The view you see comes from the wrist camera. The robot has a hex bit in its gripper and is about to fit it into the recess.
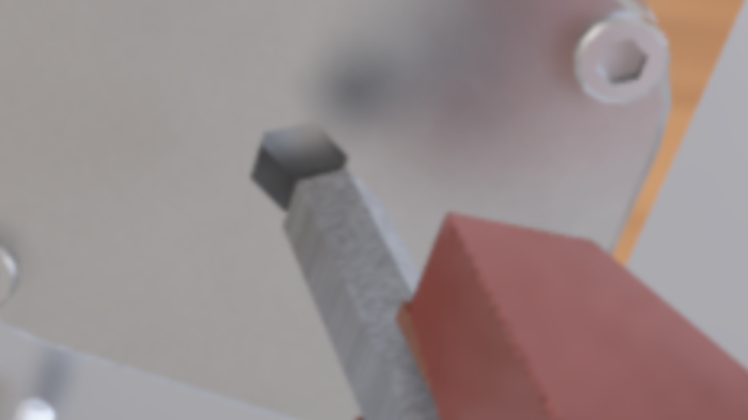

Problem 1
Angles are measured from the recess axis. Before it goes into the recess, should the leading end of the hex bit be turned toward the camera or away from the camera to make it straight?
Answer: away
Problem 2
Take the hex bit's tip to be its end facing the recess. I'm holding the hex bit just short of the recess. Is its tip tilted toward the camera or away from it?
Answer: Toward the camera.
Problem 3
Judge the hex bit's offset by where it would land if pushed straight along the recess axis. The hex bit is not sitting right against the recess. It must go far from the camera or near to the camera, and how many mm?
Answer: Far from the camera, by 2 mm.
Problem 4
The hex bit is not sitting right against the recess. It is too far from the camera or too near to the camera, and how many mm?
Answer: Too near to the camera, by 2 mm.
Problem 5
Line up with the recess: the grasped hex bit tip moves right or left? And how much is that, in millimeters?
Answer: 3 mm left
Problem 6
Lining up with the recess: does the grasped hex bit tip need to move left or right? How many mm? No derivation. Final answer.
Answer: 3 mm left
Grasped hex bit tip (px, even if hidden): [329, 209]
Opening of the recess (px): [298, 167]
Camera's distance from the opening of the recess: 15.8 cm
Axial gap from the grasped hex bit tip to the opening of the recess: 14 mm
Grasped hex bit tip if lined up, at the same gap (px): [283, 231]
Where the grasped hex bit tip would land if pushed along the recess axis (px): [341, 146]
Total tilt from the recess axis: 16°
